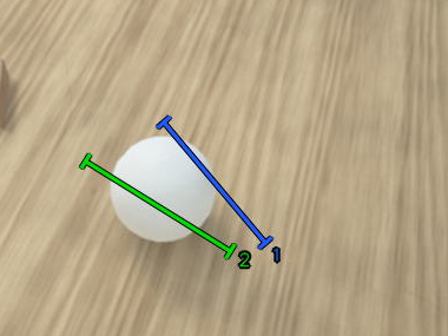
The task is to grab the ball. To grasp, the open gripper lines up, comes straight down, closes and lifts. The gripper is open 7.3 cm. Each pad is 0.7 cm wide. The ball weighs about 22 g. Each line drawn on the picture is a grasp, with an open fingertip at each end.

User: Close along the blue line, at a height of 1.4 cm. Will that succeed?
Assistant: No
